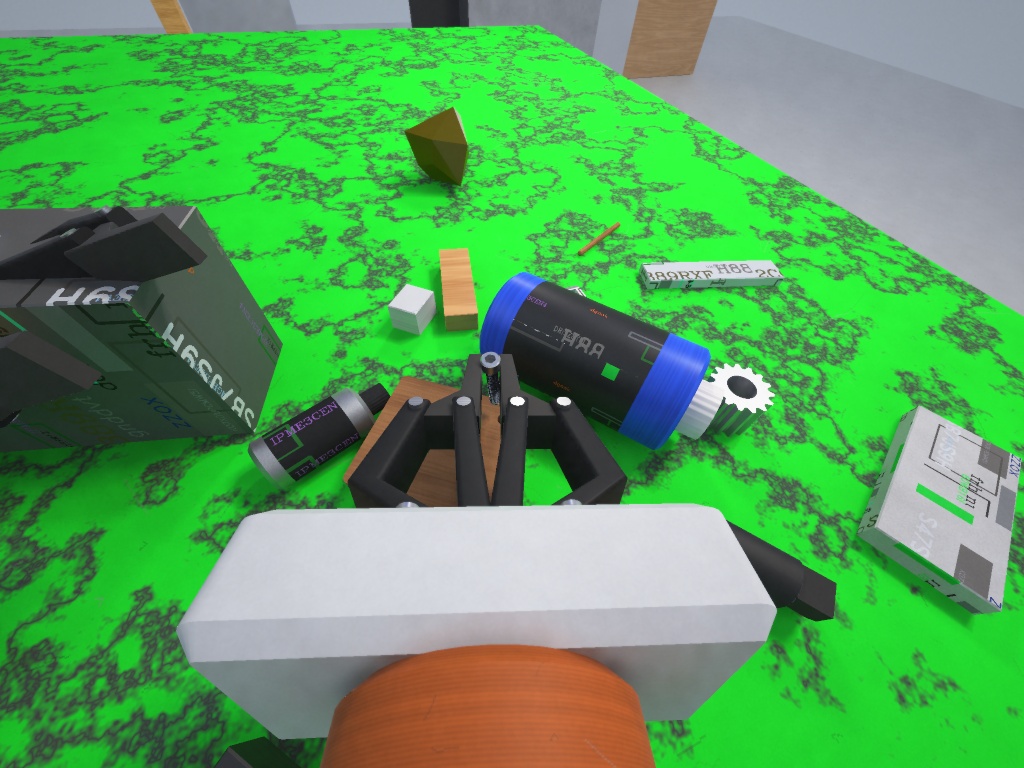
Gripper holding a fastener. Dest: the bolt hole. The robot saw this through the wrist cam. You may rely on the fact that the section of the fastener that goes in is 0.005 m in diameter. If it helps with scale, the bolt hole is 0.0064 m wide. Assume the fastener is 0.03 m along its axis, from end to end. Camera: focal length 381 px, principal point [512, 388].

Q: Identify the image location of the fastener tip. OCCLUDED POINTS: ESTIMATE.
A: [495, 400]
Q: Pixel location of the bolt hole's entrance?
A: [504, 419]
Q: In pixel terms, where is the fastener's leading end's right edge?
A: [500, 400]
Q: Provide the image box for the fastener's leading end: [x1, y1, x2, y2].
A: [490, 396, 500, 405]
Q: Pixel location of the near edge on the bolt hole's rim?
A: [504, 425]
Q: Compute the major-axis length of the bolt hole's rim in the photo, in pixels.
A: 14
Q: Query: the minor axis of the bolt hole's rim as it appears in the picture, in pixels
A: 12
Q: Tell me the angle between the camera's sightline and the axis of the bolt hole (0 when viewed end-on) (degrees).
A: 32
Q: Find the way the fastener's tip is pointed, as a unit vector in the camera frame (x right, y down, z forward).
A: [0.03, 0.55, 0.83]
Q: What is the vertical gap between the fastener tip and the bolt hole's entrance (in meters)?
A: 0.008
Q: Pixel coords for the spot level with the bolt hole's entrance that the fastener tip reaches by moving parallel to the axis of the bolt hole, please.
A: [495, 411]
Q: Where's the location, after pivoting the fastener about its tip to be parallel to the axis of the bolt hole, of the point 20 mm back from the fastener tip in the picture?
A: [496, 372]
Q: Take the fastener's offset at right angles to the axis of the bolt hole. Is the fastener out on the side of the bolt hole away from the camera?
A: Yes
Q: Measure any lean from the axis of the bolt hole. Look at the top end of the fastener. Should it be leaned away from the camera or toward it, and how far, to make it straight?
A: Away from the camera, 3 degrees
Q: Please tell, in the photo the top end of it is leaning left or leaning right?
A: left
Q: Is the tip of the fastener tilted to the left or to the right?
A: The tip is tilted to the right.
